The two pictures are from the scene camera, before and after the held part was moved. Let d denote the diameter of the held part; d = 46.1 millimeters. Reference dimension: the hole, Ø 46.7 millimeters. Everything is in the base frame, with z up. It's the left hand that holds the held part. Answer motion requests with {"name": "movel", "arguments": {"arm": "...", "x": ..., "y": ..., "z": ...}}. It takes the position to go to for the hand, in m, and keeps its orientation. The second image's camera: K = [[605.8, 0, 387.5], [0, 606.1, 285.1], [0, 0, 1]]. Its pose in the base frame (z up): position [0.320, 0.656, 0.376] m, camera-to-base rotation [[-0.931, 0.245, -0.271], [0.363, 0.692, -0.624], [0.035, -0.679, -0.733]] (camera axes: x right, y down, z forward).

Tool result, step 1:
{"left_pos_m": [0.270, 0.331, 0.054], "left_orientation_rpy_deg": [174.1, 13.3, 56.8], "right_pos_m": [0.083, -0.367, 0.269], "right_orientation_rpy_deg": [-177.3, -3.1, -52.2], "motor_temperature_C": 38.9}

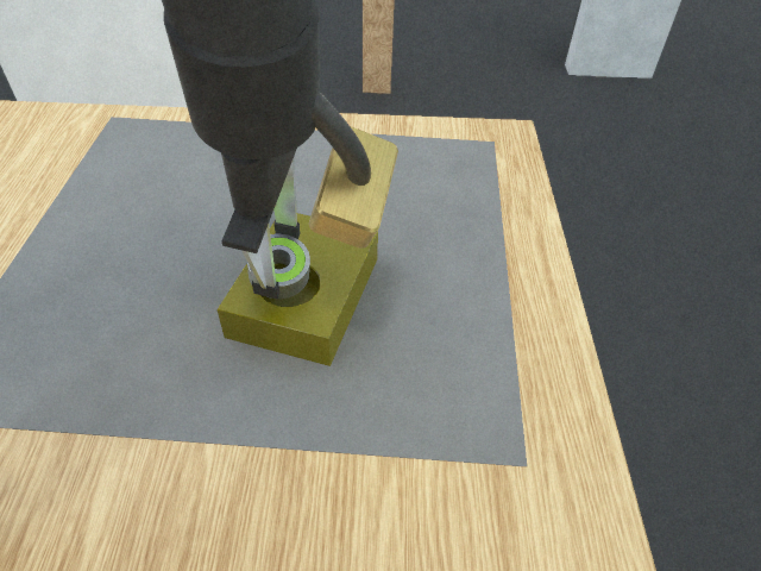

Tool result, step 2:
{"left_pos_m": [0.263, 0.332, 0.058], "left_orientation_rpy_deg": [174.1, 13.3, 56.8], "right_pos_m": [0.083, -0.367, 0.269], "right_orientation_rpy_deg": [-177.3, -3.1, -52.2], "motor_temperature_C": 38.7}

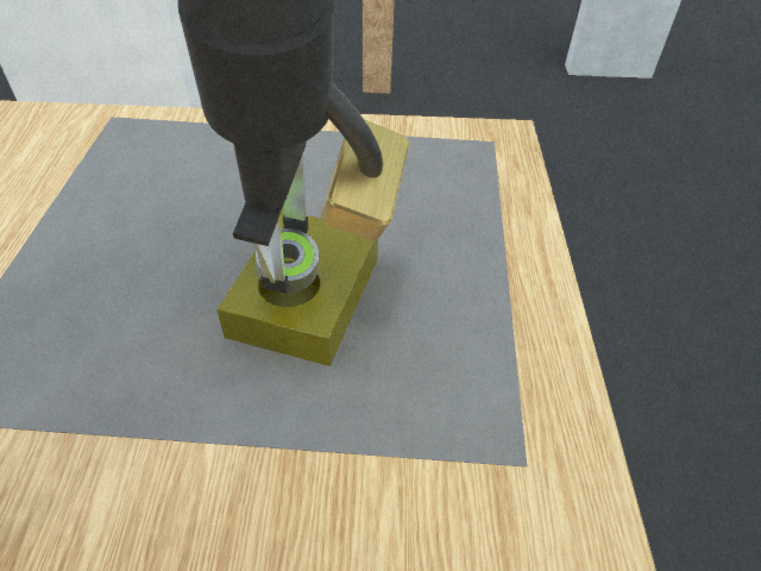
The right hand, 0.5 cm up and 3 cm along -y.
{"name": "movel", "arguments": {"arm": "right", "x": 0.083, "y": -0.397, "z": 0.274}}
